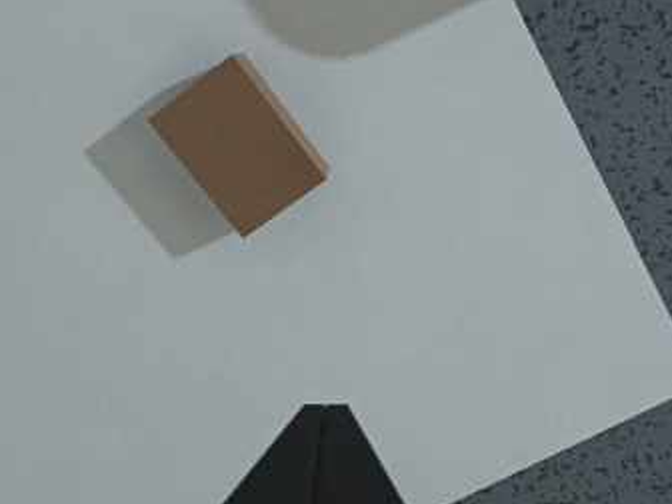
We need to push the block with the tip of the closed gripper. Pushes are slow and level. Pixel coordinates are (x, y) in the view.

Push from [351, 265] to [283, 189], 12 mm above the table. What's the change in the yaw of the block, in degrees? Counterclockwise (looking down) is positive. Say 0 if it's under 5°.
0
